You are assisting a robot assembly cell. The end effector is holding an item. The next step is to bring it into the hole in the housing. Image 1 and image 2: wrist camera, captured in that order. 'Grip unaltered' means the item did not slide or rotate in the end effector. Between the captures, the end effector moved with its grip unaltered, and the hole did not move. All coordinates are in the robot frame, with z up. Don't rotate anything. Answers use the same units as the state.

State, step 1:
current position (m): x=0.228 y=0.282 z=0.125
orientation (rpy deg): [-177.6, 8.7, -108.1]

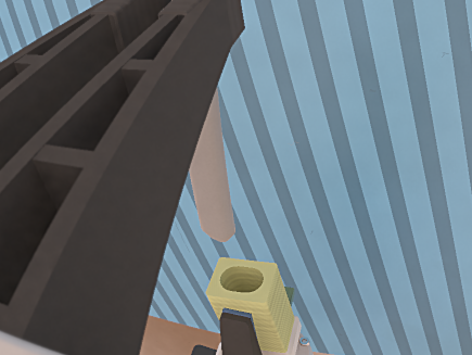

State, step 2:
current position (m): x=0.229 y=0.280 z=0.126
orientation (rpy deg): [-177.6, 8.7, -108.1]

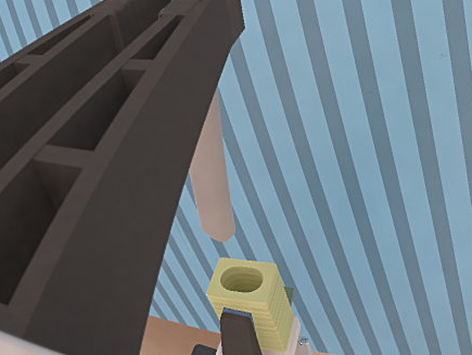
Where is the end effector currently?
x=0.229 y=0.280 z=0.126
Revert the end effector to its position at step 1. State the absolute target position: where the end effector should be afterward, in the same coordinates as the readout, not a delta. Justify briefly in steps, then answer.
Now at x=0.229 y=0.280 z=0.126
Move by x=-0.001 y=0.002 z=-0.001
x: 0.229 - 0.001 = 0.228
y: 0.280 + 0.002 = 0.282
z: 0.126 - 0.001 = 0.125
Final answer: x=0.228 y=0.282 z=0.125
